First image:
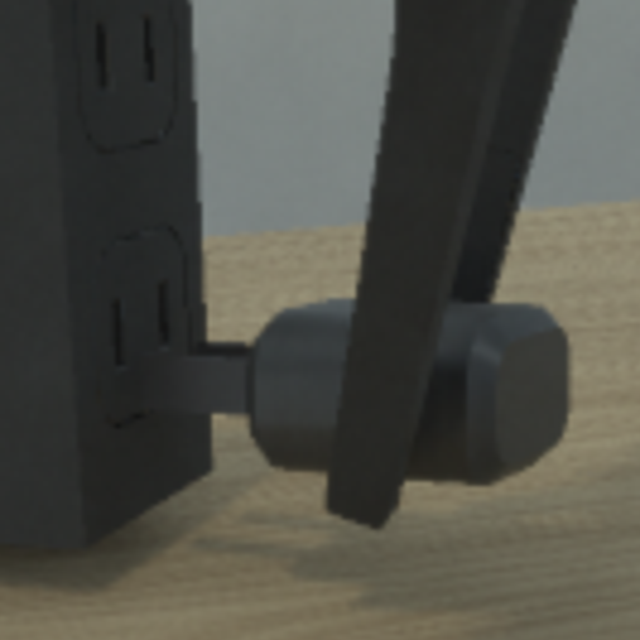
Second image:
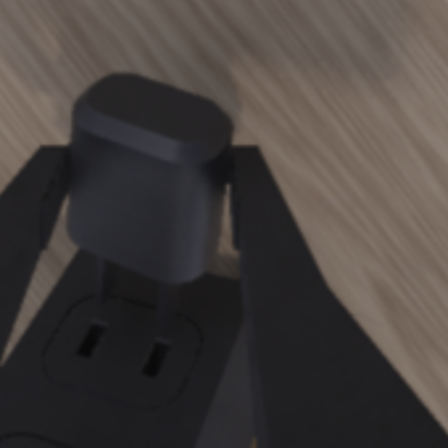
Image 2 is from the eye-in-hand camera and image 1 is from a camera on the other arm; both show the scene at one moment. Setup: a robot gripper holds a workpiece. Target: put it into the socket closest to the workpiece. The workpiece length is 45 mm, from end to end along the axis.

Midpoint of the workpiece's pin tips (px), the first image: (170, 374)
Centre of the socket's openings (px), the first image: (143, 324)
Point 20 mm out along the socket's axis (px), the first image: (302, 328)
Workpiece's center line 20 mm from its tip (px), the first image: (323, 382)
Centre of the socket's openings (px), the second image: (123, 347)
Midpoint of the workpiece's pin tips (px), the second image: (135, 309)
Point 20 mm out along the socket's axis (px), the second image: (119, 257)
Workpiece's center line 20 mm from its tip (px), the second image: (143, 223)
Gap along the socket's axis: 0.0032 m
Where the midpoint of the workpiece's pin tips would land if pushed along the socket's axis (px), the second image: (136, 323)
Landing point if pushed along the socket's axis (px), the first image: (145, 373)
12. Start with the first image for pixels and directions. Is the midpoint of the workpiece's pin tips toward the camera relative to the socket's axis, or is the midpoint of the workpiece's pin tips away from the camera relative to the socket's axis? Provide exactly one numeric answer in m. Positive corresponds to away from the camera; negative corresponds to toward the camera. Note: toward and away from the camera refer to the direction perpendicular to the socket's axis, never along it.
0.0011
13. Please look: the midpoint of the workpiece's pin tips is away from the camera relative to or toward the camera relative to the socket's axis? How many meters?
0.0011 m away
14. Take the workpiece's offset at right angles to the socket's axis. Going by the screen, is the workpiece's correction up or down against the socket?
The correction is up on the screen.
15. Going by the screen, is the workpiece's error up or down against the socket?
The error is down on the screen.
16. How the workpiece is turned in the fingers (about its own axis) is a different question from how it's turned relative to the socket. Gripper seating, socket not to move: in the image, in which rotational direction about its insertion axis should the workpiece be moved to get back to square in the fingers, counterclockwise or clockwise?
Counterclockwise
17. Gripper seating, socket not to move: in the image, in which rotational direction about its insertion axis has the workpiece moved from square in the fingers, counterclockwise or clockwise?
Clockwise
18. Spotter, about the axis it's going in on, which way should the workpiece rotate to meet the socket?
Counterclockwise
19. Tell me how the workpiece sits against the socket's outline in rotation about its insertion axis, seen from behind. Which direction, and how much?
Clockwise, 4 degrees
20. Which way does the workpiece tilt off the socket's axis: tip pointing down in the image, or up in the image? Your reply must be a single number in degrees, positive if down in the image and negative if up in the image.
-1
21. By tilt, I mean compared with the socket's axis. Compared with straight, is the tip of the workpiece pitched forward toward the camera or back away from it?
The tip is pitched back away from the camera.
